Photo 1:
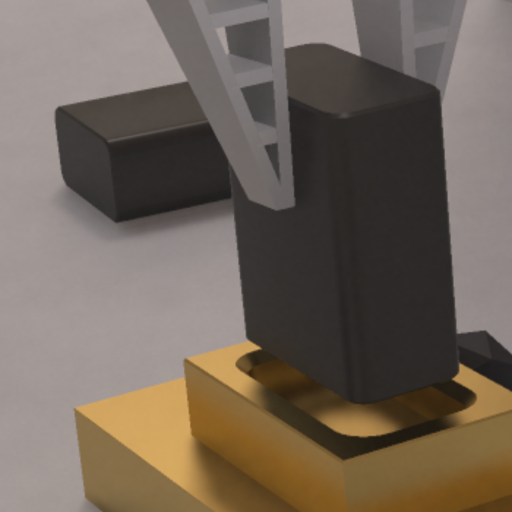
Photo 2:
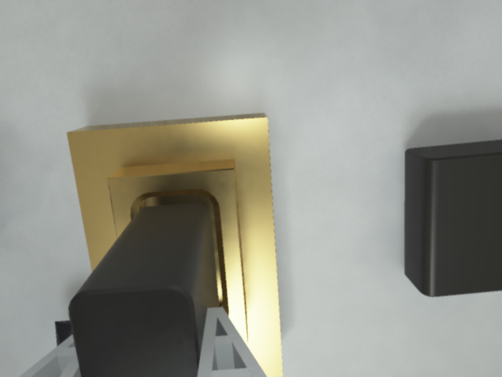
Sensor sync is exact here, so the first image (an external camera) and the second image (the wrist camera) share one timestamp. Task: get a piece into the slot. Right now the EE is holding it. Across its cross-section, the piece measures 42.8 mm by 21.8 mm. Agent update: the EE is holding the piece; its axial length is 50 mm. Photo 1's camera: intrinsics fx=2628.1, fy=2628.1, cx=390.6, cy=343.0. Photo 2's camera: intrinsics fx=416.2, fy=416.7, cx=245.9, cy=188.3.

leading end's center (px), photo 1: (350, 356)
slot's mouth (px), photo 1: (353, 380)
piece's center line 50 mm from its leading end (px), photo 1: (326, 77)
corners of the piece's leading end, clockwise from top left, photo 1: (242, 336), (343, 308), (464, 376), (358, 407)
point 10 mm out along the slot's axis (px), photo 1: (348, 326)
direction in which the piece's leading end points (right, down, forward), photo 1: [0.07, 0.93, 0.37]
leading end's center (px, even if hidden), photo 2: (179, 272)
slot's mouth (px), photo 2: (181, 265)
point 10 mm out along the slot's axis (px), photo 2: (177, 280)
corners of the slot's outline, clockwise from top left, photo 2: (134, 200), (211, 194), (224, 324), (153, 330)
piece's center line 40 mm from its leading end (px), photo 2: (154, 359)
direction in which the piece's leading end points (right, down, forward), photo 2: [-0.02, -0.25, 0.97]
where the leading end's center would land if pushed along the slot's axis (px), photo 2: (181, 266)
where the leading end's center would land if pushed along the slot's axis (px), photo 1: (352, 379)
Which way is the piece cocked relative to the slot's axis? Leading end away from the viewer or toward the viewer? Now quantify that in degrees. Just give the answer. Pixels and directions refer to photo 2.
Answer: away, 0.1°
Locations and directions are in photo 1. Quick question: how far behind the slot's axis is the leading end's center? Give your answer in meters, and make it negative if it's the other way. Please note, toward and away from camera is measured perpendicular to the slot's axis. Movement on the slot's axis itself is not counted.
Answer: 0.0003
